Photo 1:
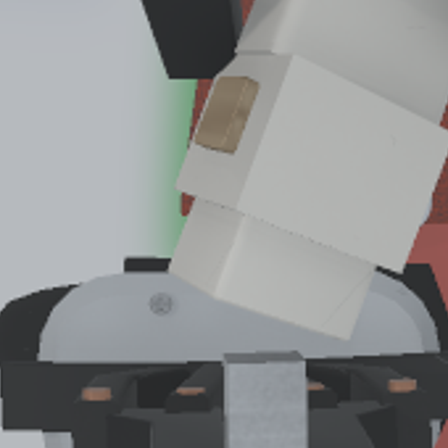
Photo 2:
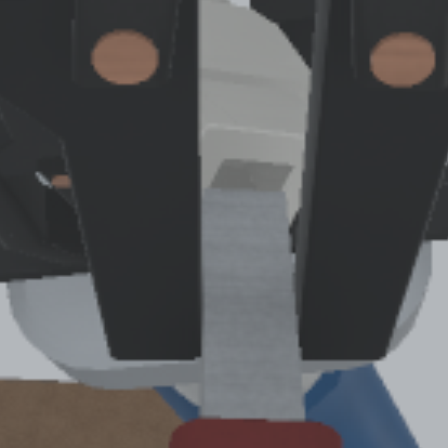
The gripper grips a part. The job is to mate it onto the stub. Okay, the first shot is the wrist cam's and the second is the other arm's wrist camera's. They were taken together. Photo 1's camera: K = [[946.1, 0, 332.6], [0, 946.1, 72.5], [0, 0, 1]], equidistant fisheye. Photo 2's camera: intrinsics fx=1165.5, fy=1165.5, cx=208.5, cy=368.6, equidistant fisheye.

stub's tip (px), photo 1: (263, 357)
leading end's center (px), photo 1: (255, 307)
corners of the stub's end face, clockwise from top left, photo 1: (222, 353), (298, 350), (306, 361), (227, 364)
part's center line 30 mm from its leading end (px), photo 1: (347, 65)
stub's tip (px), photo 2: (242, 211)
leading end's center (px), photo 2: (248, 184)
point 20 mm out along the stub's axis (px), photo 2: (237, 106)
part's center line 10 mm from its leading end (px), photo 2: (214, 132)
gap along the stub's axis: 6.2 mm
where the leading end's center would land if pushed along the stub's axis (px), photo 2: (249, 219)
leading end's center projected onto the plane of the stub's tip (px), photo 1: (256, 359)

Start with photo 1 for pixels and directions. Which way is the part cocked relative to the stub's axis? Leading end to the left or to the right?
left

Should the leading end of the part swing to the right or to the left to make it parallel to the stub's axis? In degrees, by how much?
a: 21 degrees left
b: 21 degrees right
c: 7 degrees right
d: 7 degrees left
b

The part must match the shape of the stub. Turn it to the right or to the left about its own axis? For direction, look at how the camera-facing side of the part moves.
left

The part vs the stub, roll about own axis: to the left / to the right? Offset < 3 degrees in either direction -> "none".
right

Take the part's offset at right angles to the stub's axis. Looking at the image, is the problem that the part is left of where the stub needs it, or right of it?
It's left of it.

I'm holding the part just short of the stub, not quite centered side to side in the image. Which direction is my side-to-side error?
Leftward.

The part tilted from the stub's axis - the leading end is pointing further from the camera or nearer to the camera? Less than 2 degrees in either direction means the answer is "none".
nearer

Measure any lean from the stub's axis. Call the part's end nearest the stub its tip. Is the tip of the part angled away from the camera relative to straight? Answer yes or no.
no

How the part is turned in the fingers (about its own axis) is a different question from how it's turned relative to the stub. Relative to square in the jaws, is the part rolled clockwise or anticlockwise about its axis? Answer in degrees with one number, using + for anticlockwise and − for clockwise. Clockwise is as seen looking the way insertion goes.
32

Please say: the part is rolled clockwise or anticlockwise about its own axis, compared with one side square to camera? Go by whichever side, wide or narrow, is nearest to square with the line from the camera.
anticlockwise

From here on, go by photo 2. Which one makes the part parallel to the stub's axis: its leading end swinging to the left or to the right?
left

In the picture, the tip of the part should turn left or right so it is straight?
left

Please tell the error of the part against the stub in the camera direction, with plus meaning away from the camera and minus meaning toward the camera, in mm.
+1.2 mm
